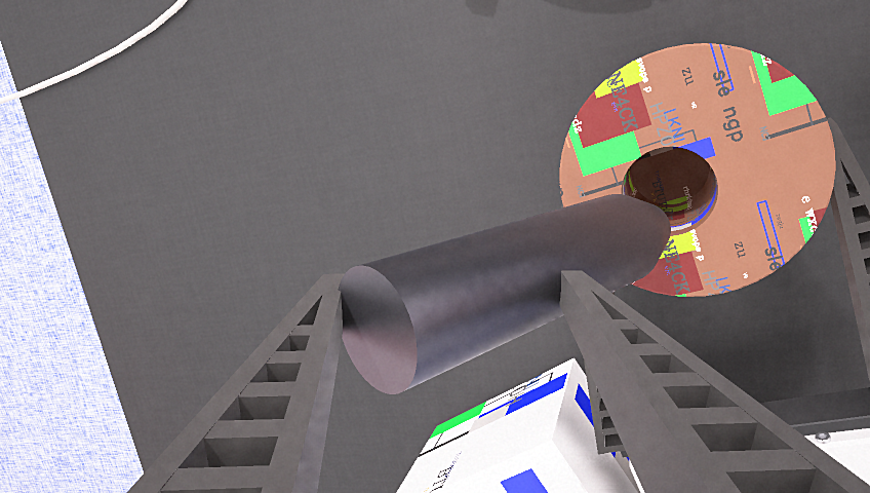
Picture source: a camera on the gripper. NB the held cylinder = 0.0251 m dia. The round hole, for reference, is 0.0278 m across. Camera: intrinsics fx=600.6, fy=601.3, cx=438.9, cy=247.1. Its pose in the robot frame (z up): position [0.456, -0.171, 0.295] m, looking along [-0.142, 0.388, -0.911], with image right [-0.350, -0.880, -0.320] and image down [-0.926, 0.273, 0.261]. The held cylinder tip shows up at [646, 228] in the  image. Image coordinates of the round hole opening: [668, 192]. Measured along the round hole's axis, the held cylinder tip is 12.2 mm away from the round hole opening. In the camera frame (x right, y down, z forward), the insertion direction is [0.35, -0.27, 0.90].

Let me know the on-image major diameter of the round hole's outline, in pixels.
97

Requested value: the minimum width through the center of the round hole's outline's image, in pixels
89

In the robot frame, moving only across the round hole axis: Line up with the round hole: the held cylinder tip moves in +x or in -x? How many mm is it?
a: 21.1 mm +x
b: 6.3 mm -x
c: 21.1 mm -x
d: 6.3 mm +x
d

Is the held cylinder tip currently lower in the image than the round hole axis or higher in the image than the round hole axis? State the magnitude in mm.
8.7 mm lower

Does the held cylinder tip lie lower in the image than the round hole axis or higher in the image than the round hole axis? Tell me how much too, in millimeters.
8.7 mm lower

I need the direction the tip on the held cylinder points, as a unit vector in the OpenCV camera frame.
[0.74, -0.21, 0.64]

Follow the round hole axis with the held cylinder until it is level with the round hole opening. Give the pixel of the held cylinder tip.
[648, 218]

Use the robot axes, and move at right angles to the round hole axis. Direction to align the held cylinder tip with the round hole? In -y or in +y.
-y

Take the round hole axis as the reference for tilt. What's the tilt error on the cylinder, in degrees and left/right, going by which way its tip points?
26.9° right

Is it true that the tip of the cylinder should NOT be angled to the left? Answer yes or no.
no

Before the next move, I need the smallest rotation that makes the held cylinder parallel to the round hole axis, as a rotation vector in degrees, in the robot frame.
[25, -9, 0]

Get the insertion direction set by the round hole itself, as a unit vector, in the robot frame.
[0.00, -0.03, -1.00]

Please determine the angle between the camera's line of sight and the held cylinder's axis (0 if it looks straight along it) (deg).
31.4

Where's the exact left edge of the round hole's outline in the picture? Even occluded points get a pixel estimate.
[621, 189]

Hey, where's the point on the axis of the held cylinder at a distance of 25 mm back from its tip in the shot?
[599, 246]

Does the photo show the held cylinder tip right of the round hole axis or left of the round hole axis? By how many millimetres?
4.9 mm left
